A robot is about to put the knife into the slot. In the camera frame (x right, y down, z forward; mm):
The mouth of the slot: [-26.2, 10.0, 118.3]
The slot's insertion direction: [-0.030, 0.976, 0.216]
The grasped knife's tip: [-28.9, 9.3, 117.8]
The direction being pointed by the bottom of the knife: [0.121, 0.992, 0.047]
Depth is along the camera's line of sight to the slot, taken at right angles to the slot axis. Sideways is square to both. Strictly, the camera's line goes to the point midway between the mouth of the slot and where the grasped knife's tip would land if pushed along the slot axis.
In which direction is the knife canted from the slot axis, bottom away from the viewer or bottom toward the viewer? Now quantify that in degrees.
toward, 11.5°
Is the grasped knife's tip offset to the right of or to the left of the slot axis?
left
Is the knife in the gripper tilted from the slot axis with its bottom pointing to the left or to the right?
right
